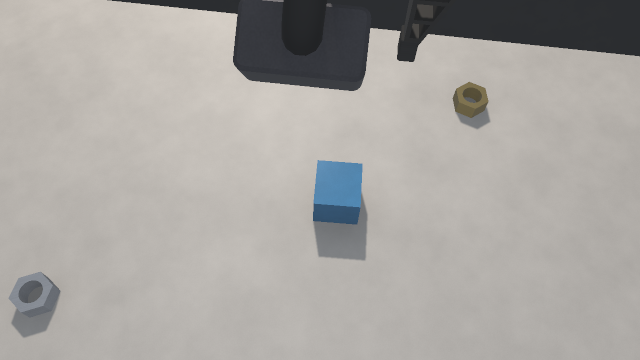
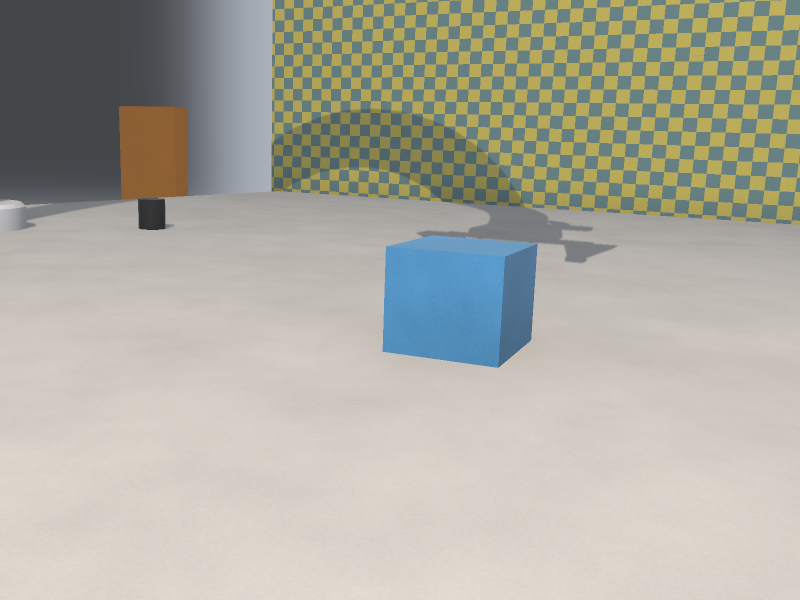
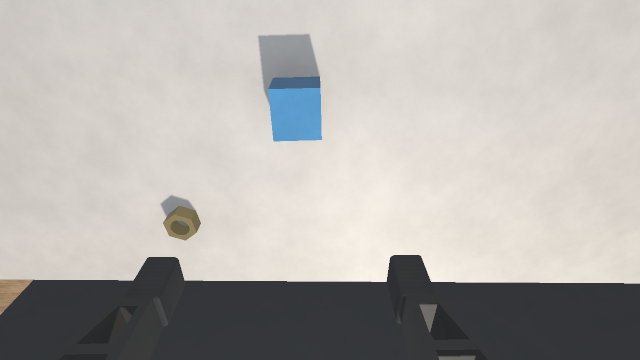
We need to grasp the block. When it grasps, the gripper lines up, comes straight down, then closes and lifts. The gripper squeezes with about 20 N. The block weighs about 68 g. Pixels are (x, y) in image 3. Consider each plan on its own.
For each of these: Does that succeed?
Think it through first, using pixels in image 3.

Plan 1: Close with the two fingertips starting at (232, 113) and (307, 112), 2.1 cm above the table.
Way in: a finger hits the block at (308, 126).
Answer: No.

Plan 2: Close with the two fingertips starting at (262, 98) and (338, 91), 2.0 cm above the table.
Way in: clear.
The fingers overlap it by 1.8 cm from their tips.
Width at the pads: 4.3 cm
Once gripped, the pads press on it head-on.
Weight: about 68 g
Center of mass: (297, 108), 1.2 cm horizontally from the middle of where it's gripped
The pads can hold that.
Answer: Yes.
